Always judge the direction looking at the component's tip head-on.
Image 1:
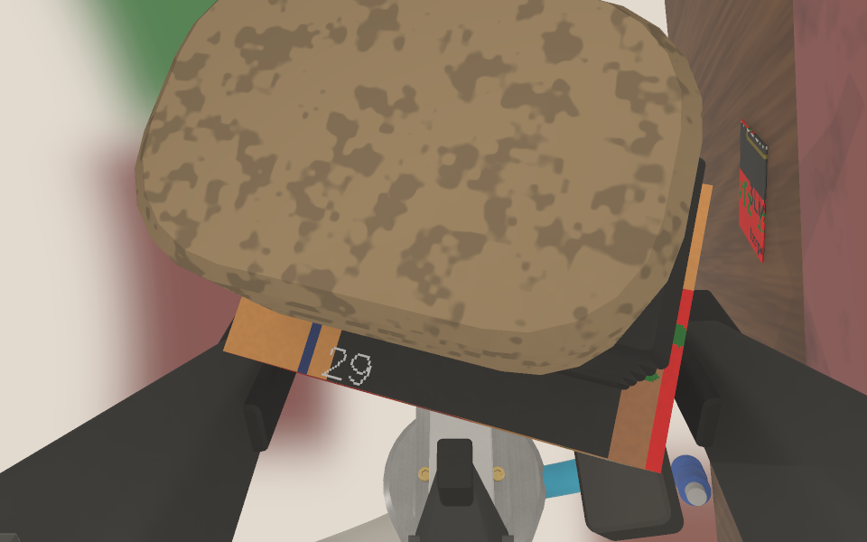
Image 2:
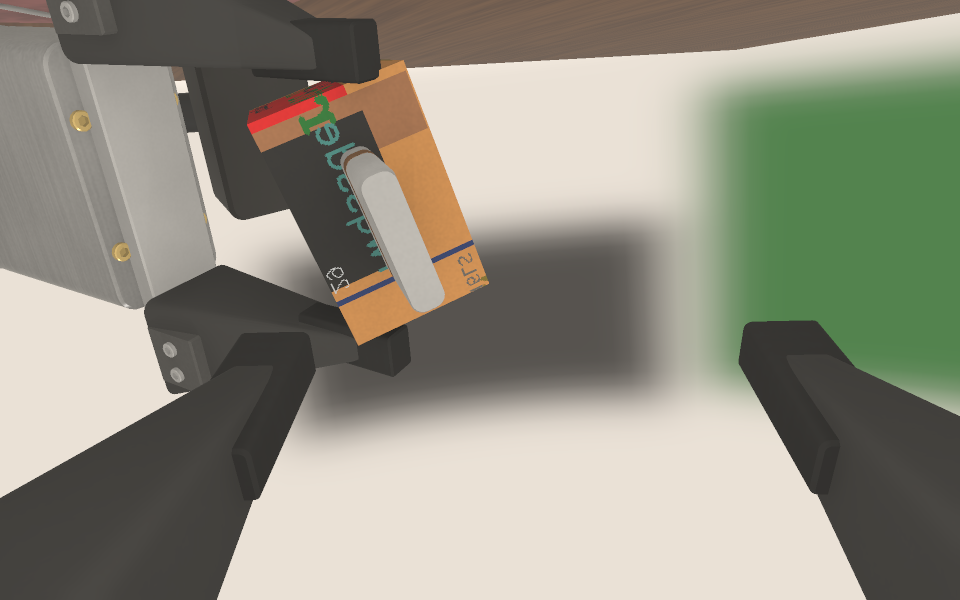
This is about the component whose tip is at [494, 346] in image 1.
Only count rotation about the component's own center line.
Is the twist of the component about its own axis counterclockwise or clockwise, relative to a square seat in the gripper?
Counterclockwise
